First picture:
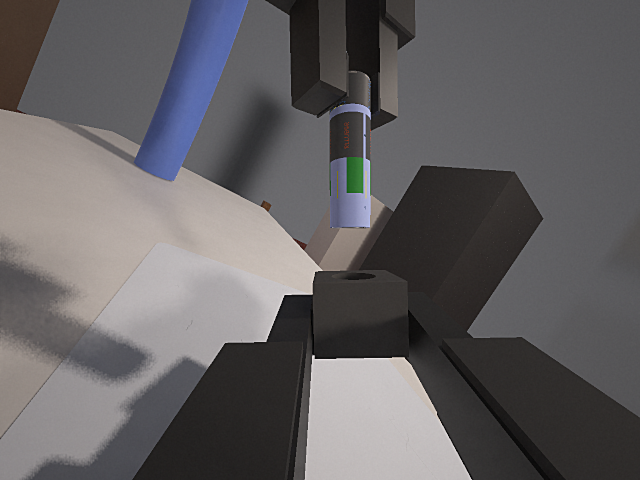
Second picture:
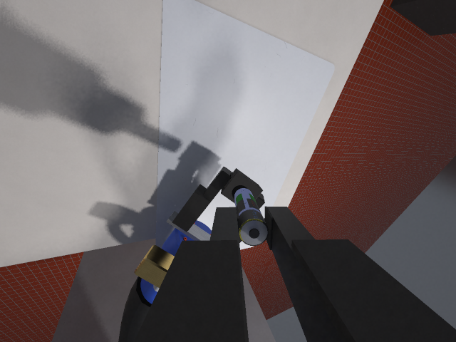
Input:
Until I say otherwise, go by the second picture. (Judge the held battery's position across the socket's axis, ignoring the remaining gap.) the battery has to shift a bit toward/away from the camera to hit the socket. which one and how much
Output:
away, 2.6 mm
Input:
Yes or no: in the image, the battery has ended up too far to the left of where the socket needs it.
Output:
No
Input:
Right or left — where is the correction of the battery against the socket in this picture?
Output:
Left
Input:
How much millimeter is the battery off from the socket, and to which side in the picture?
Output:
2.1 mm to the right
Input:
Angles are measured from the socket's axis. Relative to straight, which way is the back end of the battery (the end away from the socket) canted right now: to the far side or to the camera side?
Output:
Far side
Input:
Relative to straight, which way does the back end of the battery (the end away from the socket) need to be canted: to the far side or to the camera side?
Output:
Camera side
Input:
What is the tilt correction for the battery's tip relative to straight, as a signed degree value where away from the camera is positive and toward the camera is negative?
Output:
+2°
